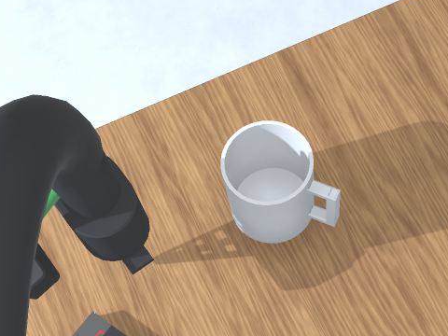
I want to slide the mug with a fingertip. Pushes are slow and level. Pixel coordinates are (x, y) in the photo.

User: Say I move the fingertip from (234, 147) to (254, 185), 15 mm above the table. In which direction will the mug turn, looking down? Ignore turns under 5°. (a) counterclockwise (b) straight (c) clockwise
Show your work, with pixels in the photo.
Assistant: In the photo, it goes mostly down.
The center of mass is at (276, 189). Projected to the push's height, it's at (277, 200).
The push's line passes left of the center of mass.
Pushing down, left of the center of mass, turns it counterclockwise.
Answer: a
